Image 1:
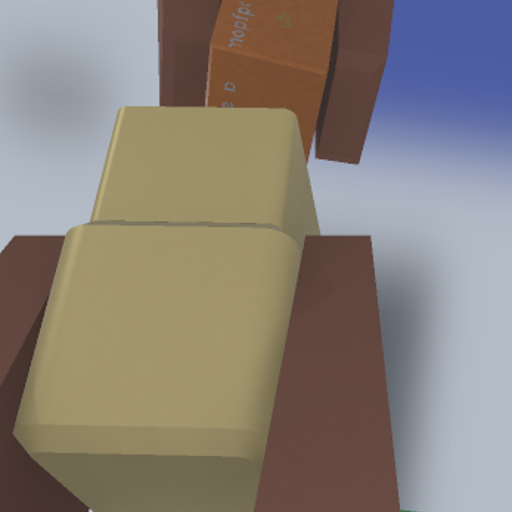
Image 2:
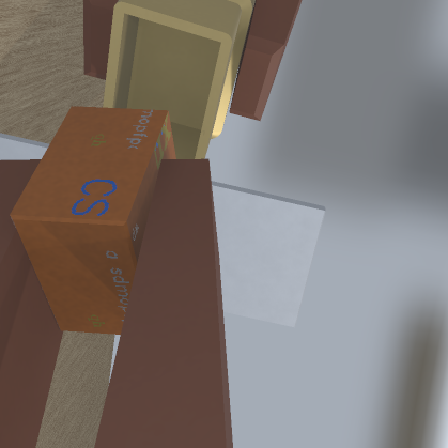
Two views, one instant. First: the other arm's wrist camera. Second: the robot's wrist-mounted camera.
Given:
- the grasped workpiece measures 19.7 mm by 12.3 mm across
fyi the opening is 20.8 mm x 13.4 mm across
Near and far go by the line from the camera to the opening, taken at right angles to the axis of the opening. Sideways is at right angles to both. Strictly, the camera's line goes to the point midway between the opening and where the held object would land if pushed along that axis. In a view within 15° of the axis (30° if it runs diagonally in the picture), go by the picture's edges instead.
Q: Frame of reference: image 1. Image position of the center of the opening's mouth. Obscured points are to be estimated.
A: (231, 190)
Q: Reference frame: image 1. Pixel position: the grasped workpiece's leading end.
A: (258, 129)
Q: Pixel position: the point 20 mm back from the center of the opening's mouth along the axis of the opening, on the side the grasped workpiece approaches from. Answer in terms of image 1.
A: (255, 48)
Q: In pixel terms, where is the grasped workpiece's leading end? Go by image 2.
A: (134, 169)
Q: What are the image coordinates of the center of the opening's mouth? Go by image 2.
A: (161, 95)
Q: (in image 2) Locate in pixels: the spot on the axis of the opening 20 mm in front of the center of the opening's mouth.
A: (128, 167)
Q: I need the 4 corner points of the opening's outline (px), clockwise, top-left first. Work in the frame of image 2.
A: (124, 13), (221, 42), (193, 166), (108, 143)
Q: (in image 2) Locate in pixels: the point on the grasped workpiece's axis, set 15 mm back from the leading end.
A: (103, 247)
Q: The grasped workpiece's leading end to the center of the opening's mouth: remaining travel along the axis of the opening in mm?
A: 12.7 mm
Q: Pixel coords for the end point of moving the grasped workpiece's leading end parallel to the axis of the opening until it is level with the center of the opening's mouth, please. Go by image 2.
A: (154, 124)
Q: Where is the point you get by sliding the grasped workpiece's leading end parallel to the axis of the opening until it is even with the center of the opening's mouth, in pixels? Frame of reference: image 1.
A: (244, 220)
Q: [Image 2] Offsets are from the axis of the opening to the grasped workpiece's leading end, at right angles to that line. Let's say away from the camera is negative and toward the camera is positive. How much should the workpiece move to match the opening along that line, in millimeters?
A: +5.0 mm
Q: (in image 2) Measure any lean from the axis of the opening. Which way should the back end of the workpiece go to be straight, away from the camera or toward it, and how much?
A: Toward the camera, 7 degrees.
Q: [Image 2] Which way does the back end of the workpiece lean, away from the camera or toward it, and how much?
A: Away from the camera, 7 degrees.
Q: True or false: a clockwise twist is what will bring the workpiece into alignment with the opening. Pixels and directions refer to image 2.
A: True
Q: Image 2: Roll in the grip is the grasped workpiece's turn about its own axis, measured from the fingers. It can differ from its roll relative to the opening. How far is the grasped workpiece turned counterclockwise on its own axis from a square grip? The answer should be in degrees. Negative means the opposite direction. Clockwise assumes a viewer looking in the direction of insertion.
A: +1
